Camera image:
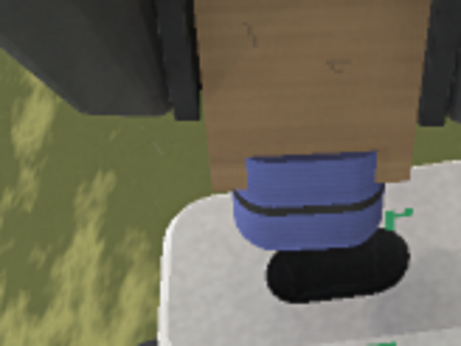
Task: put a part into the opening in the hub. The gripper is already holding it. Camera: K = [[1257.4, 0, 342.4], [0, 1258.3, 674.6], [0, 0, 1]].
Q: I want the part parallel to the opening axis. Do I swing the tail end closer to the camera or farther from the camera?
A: Farther

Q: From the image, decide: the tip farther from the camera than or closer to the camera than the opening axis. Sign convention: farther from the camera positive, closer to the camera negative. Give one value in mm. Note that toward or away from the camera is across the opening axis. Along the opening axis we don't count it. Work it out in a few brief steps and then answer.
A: Tip at (308,217), opening at (337,265)
Gap along the axis ≈ 3.6 mm
Pushed straight in, it lands at (319,250)
Its miss has a component of 20.5 px farther from the camera
Scale that way ≈ 11.49 px/mm
Offset = 20.5 / 11.49 = 1.8 mm
=> 1.8

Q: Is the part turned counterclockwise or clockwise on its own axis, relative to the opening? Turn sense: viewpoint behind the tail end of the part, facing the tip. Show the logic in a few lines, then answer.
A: Across its tip, its midline runs from (238,221) to (377,214)
Matched to the opening, that would run from (238,216) to (377,219)
So it's rolled about 5° counterclockwise
=> Counterclockwise

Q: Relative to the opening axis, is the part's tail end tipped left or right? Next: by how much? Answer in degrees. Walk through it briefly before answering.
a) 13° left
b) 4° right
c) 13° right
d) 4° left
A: Tip at (308,217)
10 mm back along its center line: (309,112)
If it were straight, that would be at (270,112)
The difference has a component of 36.2 px right
At about 16.38 px/mm, that's 36.2 / 16.38 = 2.2 mm
Its tail end leans asin(2.2 / 10) = 13° that way, so its tip points left
=> c

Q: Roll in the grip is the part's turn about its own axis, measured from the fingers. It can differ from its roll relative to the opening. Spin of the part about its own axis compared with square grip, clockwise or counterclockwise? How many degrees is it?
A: 5° counterclockwise

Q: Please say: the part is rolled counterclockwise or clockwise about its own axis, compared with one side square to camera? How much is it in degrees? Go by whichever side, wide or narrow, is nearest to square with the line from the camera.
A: 5° counterclockwise
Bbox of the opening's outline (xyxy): [266, 227, 409, 303]
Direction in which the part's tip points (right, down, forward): [-0.03, 0.30, 0.95]
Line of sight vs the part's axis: 37°
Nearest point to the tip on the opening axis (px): (326,233)
